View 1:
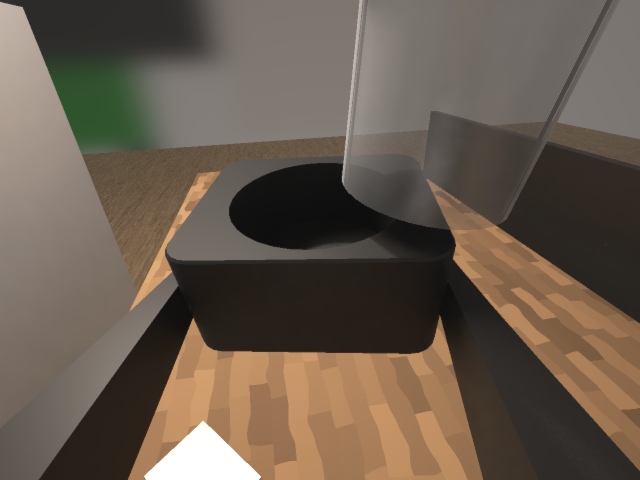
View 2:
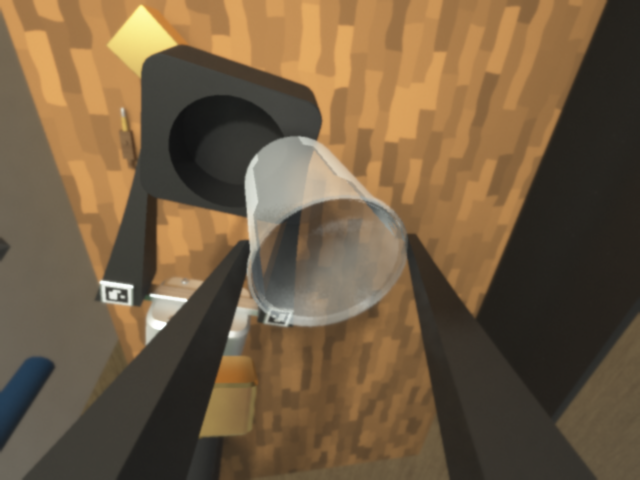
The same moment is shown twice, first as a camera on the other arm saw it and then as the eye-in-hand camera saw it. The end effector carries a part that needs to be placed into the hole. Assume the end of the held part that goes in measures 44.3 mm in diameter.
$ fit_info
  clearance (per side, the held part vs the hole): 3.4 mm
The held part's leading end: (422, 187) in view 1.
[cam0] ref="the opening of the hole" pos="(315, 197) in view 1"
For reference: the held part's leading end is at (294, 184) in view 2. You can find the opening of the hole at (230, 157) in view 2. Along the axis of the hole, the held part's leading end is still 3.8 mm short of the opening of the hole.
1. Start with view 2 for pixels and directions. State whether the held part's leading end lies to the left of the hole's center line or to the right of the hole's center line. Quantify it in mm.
29 mm right
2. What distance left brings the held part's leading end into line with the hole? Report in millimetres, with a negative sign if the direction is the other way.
29
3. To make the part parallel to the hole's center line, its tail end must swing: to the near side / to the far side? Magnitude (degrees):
2.6° to the far side
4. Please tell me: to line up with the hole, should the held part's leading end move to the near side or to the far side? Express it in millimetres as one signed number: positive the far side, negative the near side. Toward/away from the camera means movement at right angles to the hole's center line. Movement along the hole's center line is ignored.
-7
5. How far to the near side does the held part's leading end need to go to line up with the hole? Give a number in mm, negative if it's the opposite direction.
7
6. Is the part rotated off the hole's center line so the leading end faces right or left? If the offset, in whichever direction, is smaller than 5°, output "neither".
left
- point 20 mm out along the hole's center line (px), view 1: (310, 129)
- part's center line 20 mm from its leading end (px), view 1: (444, 110)
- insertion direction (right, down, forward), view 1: [0.07, 0.81, 0.59]
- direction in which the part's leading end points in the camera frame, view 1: [-0.09, 0.83, 0.54]
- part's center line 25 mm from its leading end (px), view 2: (306, 211)
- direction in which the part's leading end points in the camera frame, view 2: [-0.26, -0.57, 0.78]
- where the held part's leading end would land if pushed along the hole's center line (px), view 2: (293, 180)
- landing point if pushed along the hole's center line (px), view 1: (420, 199)
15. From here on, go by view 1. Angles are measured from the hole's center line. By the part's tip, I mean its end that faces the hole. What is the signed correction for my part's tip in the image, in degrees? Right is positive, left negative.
8.5°
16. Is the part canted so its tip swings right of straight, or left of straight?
Left
